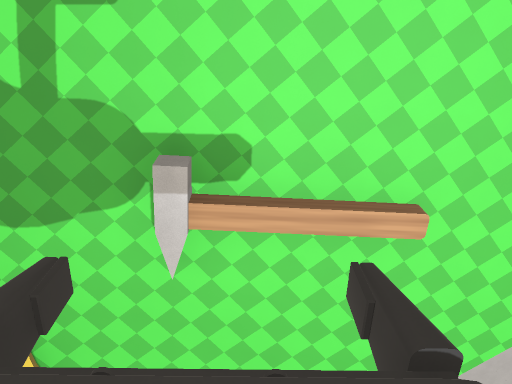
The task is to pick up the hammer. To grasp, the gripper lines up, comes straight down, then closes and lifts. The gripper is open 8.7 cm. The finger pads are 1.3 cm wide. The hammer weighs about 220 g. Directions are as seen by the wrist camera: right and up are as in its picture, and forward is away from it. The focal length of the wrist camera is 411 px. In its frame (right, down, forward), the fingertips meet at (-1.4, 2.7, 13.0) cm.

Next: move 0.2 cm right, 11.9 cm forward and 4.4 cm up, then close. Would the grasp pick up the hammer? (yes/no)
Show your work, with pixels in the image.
Open fingertips: (164, 161) and (308, 164)
Their height above the table: 1.1 cm
Way in: a finger hits the hammer at (160, 165).
Answer: no

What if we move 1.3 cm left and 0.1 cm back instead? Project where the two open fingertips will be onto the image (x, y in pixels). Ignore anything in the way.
(26, 275) and (307, 280)

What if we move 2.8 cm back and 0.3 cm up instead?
(20, 286) and (372, 291)

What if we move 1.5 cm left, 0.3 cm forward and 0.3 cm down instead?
(29, 282) and (299, 287)

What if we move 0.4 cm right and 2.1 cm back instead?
(50, 290) and (378, 295)

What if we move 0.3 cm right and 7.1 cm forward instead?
(143, 245) and (321, 248)

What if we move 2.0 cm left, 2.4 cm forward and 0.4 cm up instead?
(45, 251) and (279, 255)

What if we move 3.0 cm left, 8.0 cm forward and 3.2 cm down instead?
(83, 305) and (254, 307)
